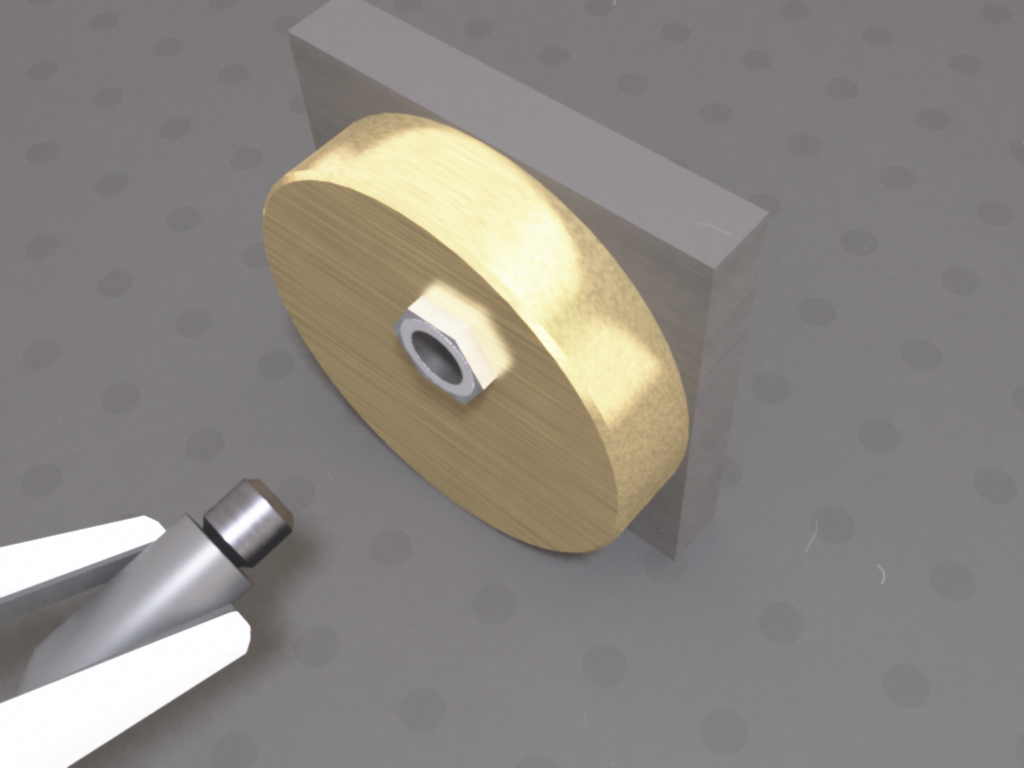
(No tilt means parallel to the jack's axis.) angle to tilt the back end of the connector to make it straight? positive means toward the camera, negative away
+12°

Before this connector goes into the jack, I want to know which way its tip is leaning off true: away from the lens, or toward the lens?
Toward the lens

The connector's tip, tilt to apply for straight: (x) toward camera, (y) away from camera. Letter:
y

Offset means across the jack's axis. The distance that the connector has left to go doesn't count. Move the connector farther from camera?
No

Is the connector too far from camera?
Yes

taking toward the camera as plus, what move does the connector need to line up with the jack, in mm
+2 mm

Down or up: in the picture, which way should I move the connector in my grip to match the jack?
down

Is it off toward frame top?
Yes

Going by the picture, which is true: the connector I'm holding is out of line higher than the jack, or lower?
higher
